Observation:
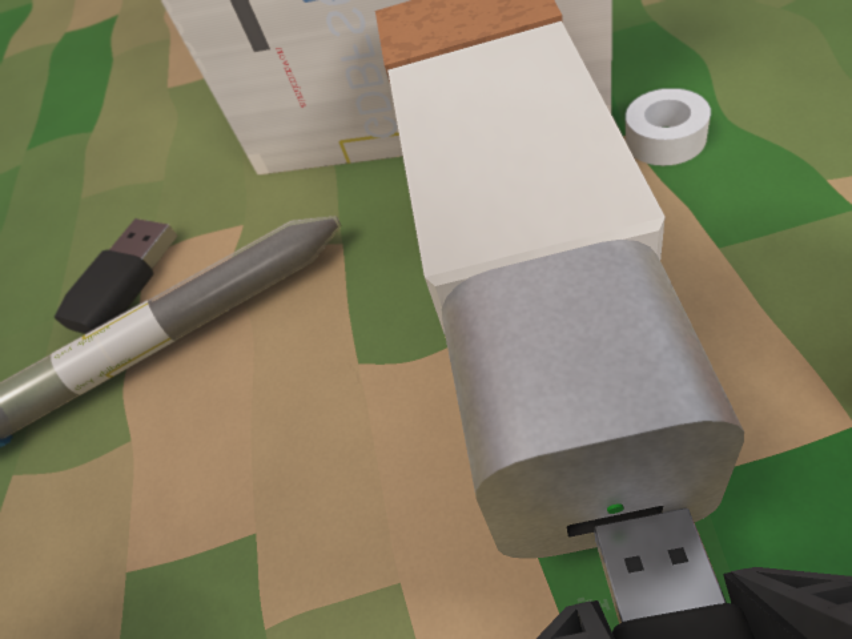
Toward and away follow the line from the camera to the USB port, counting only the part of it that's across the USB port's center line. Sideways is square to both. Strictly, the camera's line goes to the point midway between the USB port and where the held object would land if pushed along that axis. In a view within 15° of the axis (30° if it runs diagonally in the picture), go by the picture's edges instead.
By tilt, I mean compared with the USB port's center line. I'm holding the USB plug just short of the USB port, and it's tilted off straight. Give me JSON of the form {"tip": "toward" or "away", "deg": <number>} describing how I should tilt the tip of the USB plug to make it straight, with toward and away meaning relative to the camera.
{"tip": "toward", "deg": 4}

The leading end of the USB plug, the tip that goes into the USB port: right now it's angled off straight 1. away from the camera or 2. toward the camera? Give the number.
1

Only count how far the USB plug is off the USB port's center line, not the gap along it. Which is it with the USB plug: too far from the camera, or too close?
Too far from the camera, 1.8 mm.

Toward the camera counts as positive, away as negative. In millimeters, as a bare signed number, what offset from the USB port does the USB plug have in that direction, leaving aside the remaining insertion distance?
-1.8

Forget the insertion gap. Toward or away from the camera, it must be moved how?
Toward the camera

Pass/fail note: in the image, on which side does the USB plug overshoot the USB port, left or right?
Right
